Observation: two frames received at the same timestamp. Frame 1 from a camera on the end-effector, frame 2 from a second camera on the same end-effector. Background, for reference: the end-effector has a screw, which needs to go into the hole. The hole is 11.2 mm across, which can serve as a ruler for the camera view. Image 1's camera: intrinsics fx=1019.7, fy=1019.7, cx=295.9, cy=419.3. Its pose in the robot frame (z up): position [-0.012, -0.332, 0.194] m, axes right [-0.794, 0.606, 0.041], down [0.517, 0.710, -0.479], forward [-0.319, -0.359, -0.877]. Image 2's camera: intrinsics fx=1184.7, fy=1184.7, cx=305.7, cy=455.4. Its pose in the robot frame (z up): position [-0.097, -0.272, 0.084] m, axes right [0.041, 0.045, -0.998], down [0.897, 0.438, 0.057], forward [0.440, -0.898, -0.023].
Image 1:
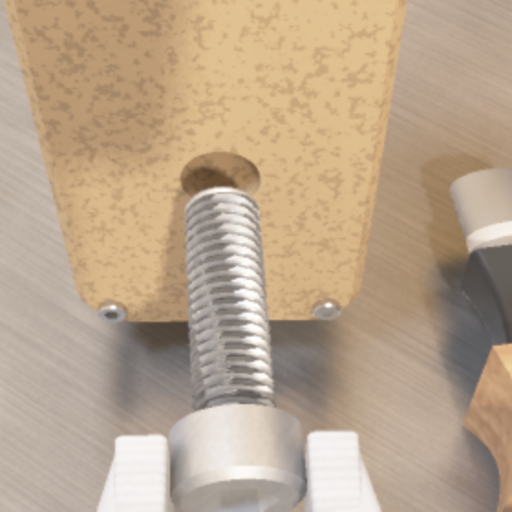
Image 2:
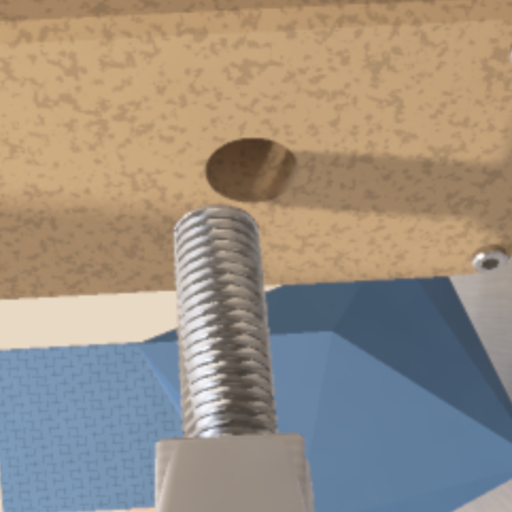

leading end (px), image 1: (221, 209)
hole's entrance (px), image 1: (220, 180)
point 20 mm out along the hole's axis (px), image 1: (221, 298)
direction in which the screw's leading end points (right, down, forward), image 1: [-0.08, -0.89, 0.45]
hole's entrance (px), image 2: (252, 171)
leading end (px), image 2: (216, 231)
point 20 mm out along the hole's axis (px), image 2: (259, 308)
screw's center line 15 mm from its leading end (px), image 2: (223, 335)
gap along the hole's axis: 0.0090 m
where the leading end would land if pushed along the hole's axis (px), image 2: (214, 171)
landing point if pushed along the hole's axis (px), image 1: (221, 157)
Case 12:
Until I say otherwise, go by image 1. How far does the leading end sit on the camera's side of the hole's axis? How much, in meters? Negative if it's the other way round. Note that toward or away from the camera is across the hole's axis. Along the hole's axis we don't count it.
0.0045
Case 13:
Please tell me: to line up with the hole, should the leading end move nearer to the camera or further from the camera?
further
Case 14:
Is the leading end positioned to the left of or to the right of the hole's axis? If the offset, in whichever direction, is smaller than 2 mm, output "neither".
neither
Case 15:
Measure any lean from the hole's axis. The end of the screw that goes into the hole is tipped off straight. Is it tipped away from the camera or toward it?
toward
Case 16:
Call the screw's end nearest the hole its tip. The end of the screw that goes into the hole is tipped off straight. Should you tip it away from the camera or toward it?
away
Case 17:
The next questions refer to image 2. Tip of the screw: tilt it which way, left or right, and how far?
2° to the right
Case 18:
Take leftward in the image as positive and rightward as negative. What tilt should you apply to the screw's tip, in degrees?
-2°
